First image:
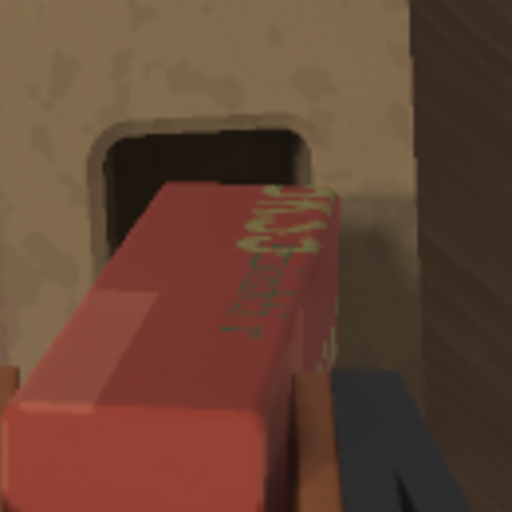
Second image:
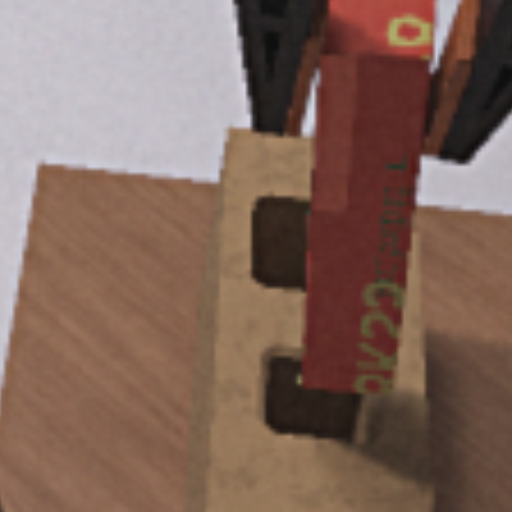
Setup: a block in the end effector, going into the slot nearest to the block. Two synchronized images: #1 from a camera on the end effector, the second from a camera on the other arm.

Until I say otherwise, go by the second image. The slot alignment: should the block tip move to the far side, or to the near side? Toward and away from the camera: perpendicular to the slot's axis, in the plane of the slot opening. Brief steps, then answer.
Leading end at (349, 357), slot at (320, 393)
Gap along the axis ≈ 11.7 mm
Pushed straight in, it lands at (336, 404)
Its miss has a component of 6.2 px to the near side
Scale that way ≈ 4.15 px/mm
Offset = 6.2 / 4.15 = 1.5 mm
=> Far side

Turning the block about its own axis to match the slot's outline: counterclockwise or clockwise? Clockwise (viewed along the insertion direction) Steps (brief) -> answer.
Across its leading end, its midline runs from (306, 353) to (393, 361)
Matched to the slot, that would run from (306, 356) to (393, 359)
So it's rolled about 4° clockwise
=> Counterclockwise

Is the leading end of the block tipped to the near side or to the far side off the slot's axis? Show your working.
Leading end at (349, 357)
50 mm back along its center line: (368, 143)
If it were straight, that would be at (411, 125)
The difference has a component of 23.5 px to the near side
At about 4.22 px/mm, that's 23.5 / 4.22 = 5.6 mm
Its tail end leans asin(5.6 / 50) = 6° that way, so its leading end points to the far side
=> Far side

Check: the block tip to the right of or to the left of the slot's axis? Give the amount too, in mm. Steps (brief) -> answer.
Leading end at (349, 357), slot at (320, 393)
Gap along the axis ≈ 11.7 mm
Pushed straight in, it lands at (336, 404)
Its miss has a component of 18.5 px right
Scale that way ≈ 5.88 px/mm
Offset = 18.5 / 5.88 = 3.1 mm
=> Right, 3.1 mm

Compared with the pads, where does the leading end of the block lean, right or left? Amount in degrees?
Right, 7°

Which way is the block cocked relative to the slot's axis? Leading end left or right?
Right

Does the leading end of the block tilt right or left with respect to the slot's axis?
Right
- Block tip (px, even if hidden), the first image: (248, 273)
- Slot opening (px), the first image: (211, 237)
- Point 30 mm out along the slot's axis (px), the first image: (218, 275)
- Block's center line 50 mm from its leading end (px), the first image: (179, 428)
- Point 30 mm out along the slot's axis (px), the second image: (352, 268)
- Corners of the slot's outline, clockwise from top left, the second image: (268, 349), (373, 361), (375, 439), (266, 426)
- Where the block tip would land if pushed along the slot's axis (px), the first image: (244, 258)

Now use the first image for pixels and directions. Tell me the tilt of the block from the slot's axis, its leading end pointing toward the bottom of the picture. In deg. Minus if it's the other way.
-5

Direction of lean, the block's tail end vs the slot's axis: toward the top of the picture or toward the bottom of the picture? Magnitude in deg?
Down, 5°
